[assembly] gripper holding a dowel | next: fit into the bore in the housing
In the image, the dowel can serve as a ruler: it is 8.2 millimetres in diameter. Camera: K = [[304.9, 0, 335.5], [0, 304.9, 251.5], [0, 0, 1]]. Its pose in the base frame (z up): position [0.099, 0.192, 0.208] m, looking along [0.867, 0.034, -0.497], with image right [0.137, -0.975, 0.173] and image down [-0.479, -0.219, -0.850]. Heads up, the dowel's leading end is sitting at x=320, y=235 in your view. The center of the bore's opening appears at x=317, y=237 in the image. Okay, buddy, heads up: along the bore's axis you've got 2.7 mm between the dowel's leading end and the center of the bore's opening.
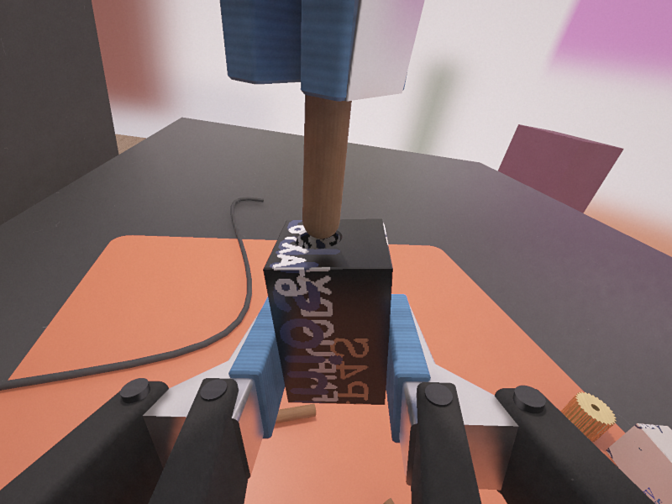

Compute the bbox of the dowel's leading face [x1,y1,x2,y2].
[311, 231, 328, 240]

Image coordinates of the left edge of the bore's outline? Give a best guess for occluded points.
x=295, y=239

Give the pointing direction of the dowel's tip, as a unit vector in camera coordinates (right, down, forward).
[-0.08, 0.82, 0.57]

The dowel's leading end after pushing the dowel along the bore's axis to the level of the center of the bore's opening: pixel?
x=321, y=246

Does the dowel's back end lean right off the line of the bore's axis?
yes

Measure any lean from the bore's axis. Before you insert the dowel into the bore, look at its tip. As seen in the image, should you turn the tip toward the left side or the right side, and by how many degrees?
The right side, 7 degrees

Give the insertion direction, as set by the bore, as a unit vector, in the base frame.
[0.02, -0.21, -0.98]

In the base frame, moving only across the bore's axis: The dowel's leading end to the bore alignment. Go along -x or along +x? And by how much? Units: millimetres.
5 mm +x

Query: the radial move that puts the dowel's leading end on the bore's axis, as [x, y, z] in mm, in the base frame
[4.5, 1.6, -0.3]

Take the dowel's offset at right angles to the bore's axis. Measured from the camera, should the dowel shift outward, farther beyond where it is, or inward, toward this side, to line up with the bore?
Outward

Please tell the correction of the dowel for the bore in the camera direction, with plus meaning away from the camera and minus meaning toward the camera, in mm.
+5 mm

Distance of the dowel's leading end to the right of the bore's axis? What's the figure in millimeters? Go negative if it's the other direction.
+1

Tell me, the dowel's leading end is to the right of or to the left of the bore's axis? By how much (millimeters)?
1 mm right

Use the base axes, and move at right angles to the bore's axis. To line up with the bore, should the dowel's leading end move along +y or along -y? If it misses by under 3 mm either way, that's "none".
none

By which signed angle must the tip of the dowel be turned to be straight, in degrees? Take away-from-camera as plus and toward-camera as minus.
-6°

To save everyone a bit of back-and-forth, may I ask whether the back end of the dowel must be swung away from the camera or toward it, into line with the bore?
Away
